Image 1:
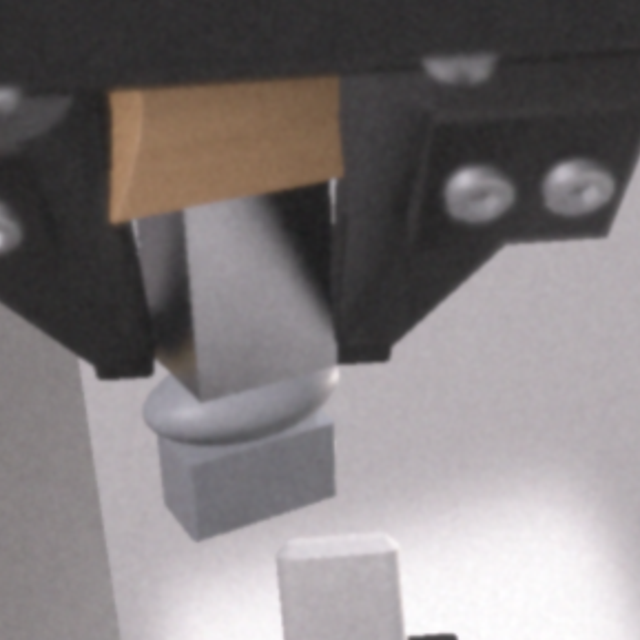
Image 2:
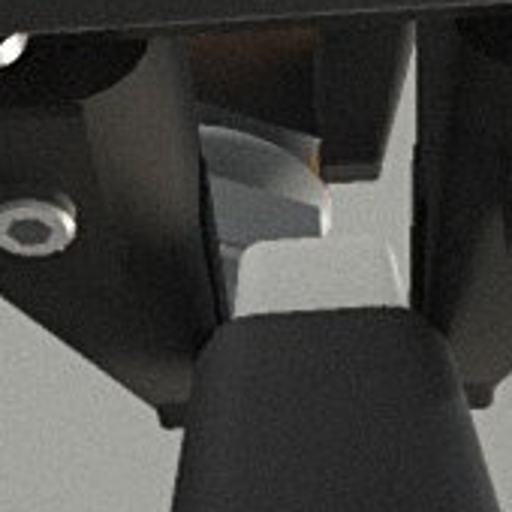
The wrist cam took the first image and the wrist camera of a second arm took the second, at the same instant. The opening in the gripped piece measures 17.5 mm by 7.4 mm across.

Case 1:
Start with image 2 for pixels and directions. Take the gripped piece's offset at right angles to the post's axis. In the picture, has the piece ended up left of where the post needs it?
Yes
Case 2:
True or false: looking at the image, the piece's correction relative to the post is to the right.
True
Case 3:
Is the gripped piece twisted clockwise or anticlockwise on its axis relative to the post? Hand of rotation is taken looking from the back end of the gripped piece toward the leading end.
anticlockwise
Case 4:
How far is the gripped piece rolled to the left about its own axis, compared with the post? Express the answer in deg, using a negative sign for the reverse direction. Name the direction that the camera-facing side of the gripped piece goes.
-25
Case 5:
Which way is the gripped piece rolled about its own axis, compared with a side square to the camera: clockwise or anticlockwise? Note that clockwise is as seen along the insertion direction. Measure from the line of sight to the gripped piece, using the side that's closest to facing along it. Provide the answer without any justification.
anticlockwise
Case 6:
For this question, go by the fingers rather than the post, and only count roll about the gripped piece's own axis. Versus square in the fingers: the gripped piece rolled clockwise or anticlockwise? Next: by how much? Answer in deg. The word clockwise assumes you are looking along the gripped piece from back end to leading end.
25° anticlockwise
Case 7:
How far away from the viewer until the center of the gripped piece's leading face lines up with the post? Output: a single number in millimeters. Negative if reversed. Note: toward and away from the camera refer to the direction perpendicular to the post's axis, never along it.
-4.5
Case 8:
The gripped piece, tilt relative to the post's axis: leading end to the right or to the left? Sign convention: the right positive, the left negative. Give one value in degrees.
+1
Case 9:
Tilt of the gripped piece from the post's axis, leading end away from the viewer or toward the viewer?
away
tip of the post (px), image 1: (336, 538)
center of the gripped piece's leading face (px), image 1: (250, 500)
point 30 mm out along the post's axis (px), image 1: (316, 310)
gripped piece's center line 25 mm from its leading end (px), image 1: (238, 330)
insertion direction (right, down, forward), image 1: [0.09, 1.00, -0.01]
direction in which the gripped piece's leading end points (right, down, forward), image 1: [0.07, 0.93, 0.36]
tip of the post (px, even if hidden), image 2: (316, 261)
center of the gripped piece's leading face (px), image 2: (218, 282)
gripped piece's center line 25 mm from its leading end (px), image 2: (224, 151)
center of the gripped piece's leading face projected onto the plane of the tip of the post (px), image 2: (216, 297)
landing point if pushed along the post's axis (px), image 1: (253, 539)
